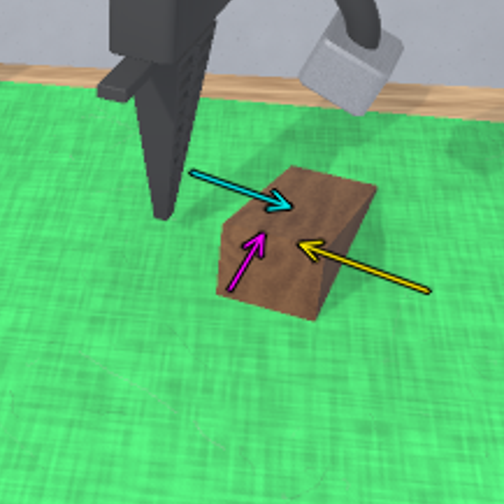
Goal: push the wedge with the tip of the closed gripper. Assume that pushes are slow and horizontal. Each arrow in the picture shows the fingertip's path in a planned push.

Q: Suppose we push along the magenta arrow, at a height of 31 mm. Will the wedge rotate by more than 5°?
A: No
